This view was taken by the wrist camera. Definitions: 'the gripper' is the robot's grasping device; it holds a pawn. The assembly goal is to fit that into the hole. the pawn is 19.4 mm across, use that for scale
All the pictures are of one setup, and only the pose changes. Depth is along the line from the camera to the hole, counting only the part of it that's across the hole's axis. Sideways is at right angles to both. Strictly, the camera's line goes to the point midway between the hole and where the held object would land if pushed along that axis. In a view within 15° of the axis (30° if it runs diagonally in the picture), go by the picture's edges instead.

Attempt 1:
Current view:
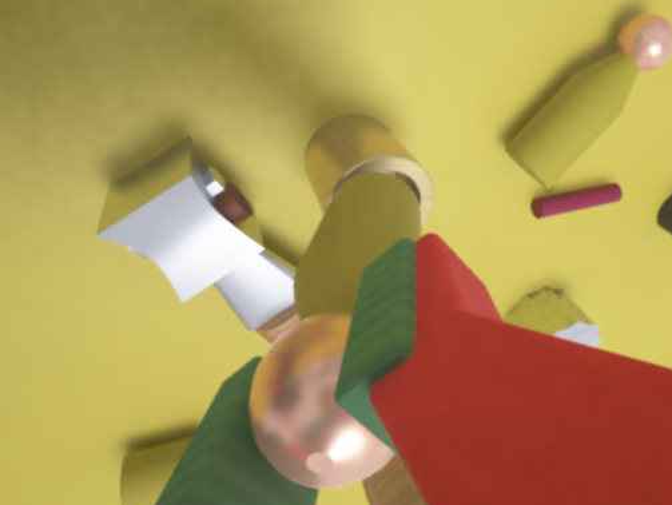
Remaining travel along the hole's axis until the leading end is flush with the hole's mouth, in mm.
12.2 mm

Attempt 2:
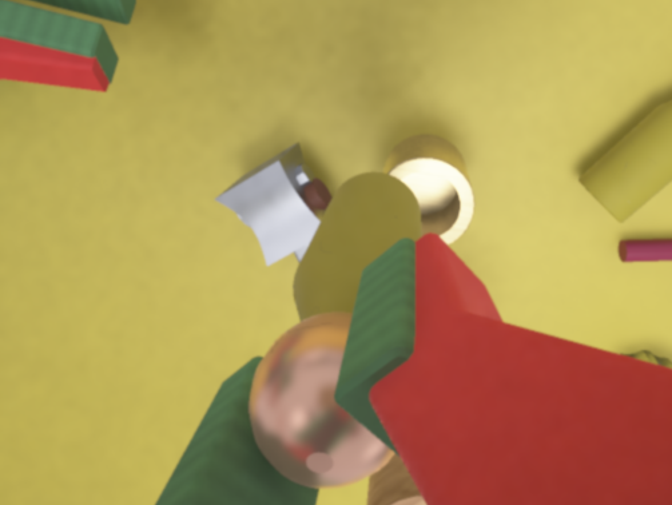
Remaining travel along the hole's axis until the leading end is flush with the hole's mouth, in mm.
28.7 mm

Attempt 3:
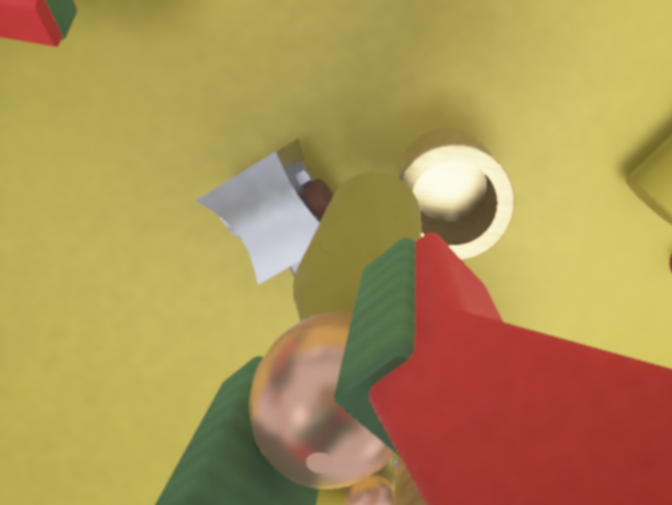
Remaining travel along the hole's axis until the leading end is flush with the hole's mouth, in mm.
6.3 mm

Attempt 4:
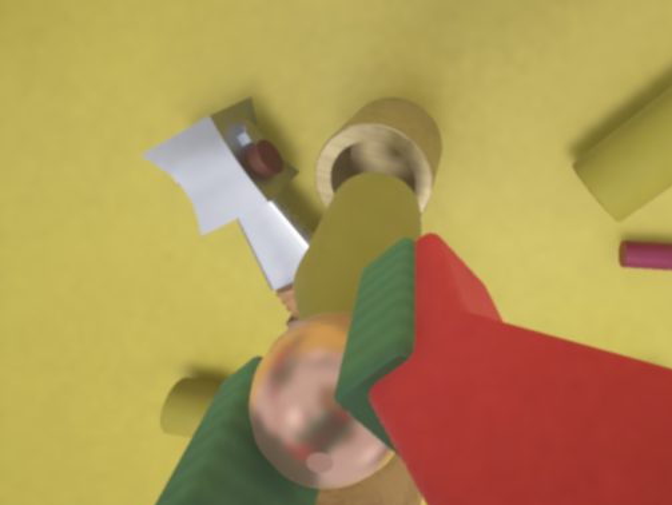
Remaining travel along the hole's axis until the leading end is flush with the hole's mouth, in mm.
10.2 mm

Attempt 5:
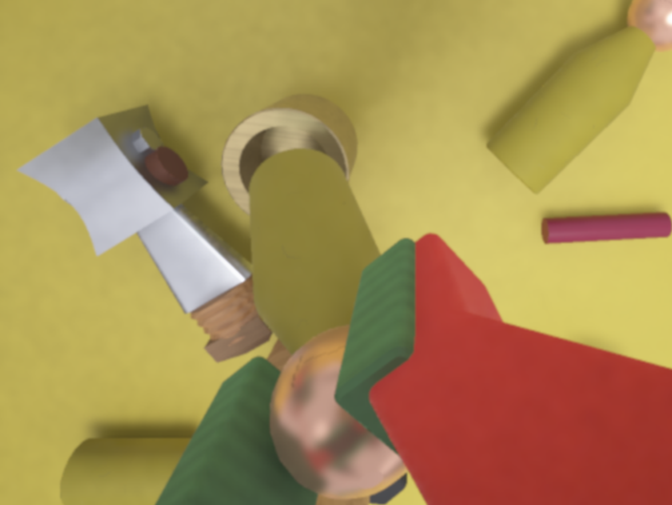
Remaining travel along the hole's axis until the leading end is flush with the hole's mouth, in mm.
10.2 mm

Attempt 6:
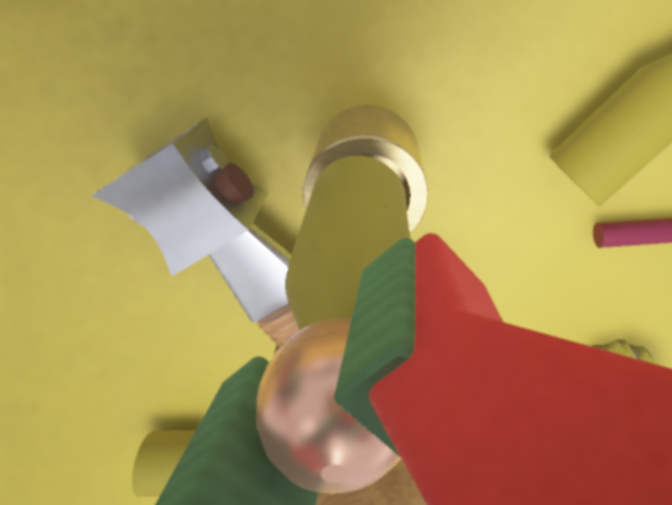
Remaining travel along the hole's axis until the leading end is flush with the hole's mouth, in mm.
4.9 mm

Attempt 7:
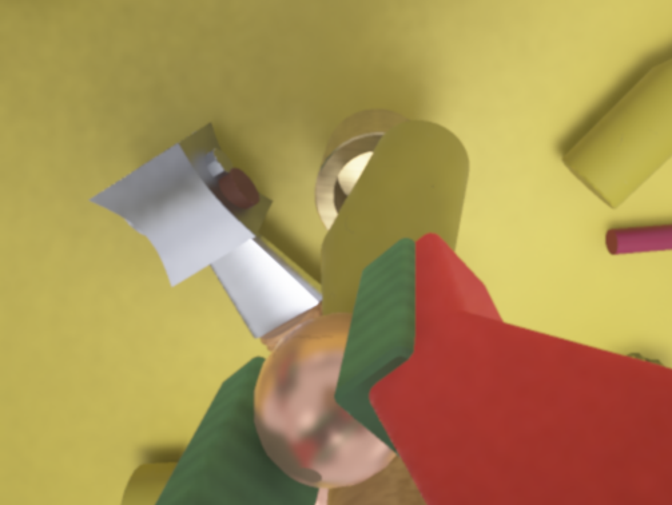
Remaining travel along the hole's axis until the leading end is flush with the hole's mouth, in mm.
3.3 mm

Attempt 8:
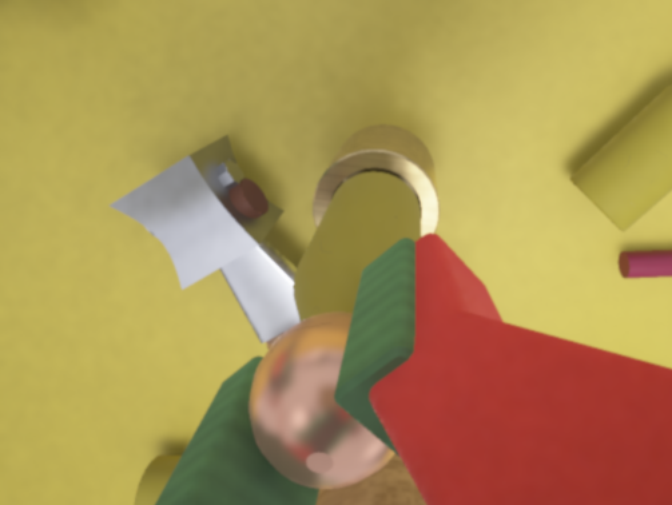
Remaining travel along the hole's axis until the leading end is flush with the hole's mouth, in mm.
1.6 mm
